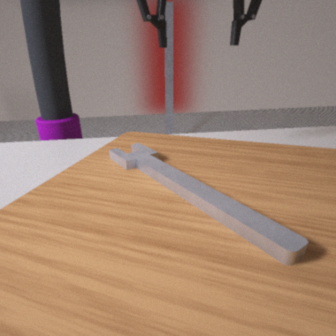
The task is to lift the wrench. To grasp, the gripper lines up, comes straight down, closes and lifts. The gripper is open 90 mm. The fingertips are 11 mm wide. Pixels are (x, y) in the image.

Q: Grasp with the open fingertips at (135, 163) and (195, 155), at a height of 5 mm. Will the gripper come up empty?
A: Yes
